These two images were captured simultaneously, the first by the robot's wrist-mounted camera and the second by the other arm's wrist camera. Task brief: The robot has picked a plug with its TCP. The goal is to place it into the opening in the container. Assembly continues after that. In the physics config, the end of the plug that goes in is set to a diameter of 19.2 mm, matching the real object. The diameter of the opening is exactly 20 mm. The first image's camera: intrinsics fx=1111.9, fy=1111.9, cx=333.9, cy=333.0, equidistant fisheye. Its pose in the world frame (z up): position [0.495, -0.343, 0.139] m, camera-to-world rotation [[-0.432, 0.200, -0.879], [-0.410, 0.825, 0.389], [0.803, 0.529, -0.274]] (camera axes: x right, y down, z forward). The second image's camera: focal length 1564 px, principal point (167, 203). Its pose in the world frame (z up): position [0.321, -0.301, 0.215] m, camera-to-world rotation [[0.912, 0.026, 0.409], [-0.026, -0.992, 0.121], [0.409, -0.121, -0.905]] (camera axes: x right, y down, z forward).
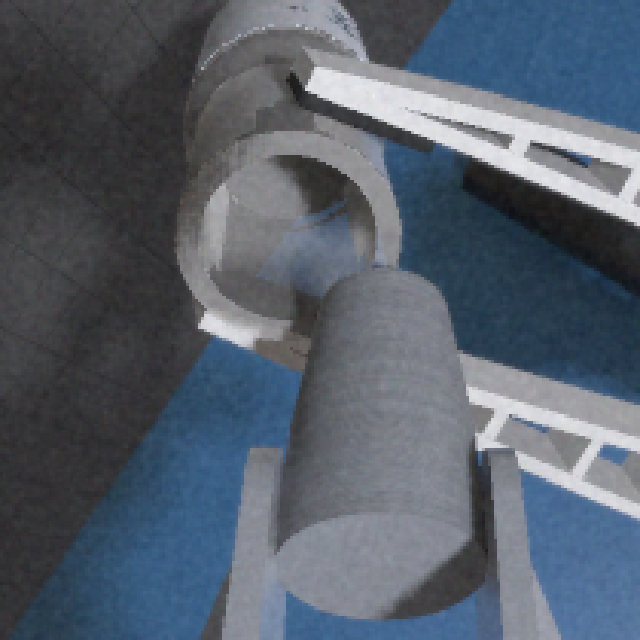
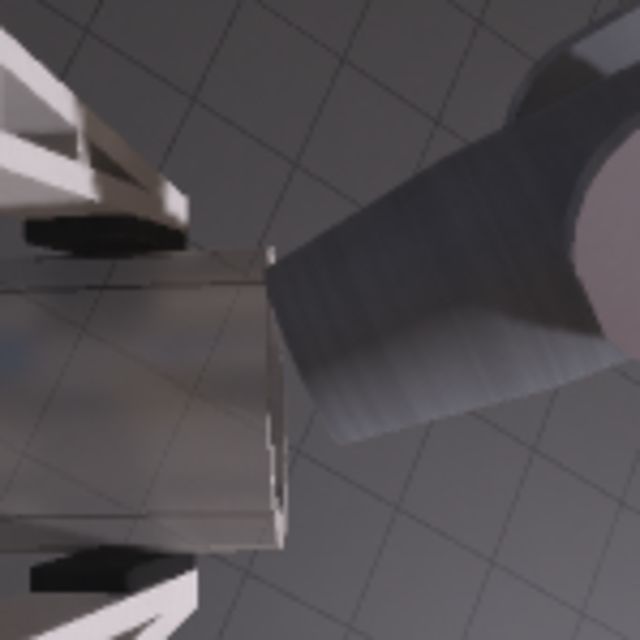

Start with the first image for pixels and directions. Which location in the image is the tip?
(383, 314)
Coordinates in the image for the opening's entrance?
(288, 240)
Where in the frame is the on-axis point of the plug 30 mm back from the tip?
(381, 541)
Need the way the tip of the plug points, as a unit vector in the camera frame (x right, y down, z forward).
[0.03, -0.74, 0.67]
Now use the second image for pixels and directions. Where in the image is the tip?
(302, 355)
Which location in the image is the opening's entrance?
(276, 396)
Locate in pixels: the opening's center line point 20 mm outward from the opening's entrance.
(513, 390)
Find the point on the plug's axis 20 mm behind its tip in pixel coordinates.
(543, 251)
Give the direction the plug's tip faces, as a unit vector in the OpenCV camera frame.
[-0.90, 0.41, 0.15]
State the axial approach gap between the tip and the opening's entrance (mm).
2.9 mm
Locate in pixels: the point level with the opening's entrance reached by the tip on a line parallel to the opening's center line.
(265, 357)
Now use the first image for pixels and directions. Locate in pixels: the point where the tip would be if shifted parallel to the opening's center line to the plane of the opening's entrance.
(381, 303)
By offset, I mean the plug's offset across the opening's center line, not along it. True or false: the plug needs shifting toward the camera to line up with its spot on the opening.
True
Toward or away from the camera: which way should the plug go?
Toward the camera
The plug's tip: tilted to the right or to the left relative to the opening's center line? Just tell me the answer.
right
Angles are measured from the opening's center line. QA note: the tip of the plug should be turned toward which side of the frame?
Left
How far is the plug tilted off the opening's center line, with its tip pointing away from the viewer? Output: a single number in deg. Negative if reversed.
-20.8
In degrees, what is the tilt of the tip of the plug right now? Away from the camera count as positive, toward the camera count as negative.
-20.8°
